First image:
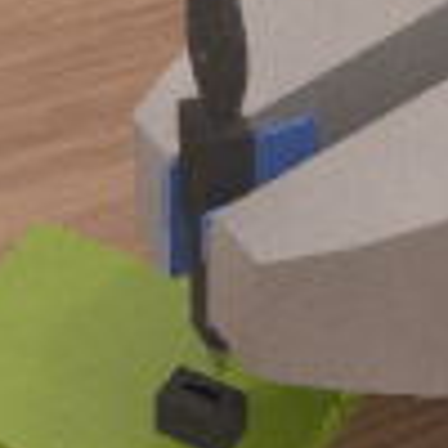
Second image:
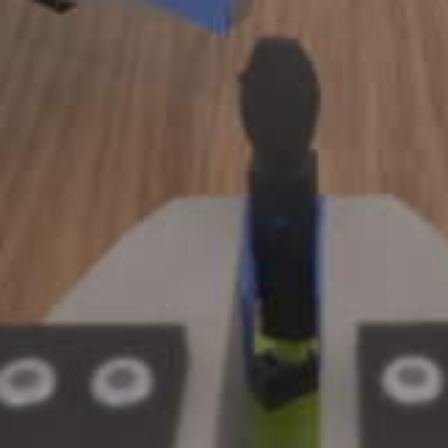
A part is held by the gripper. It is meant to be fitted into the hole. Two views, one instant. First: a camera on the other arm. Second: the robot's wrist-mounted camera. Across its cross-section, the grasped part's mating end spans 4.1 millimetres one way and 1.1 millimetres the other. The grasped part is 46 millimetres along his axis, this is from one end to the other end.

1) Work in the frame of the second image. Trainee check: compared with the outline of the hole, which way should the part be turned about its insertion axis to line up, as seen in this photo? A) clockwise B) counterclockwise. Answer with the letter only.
B

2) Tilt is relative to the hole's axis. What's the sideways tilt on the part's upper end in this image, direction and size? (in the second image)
Right, 2°

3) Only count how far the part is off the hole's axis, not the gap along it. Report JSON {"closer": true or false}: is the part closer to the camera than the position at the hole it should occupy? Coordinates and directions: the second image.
{"closer": true}

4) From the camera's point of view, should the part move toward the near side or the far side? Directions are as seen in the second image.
Toward the far side.

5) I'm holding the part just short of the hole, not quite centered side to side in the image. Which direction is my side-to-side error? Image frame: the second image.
Rightward.
